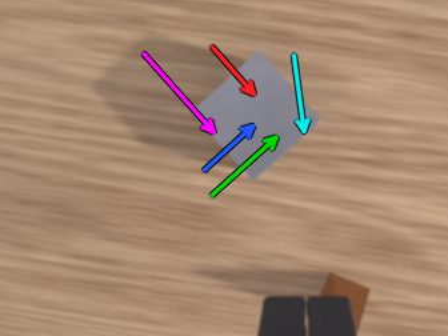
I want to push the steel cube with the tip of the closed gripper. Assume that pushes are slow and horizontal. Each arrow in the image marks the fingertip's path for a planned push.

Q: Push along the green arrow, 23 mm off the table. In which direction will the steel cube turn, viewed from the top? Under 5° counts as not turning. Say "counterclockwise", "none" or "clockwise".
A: counterclockwise
